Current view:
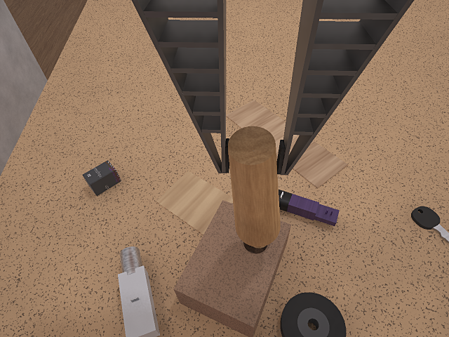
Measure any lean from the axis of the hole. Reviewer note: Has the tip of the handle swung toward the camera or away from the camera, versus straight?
The tip has swung 10° away from the camera.
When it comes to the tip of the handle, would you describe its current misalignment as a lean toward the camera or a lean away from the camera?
Away
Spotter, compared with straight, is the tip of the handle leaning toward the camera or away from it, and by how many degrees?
Away from the camera, 10°
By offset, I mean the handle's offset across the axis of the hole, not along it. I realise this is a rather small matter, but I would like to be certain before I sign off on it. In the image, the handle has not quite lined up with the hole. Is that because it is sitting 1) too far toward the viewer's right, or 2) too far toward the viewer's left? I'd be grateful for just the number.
1
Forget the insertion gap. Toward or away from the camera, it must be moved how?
Away from the camera
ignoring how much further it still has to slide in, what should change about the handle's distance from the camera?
make it farther
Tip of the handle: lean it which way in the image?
Left
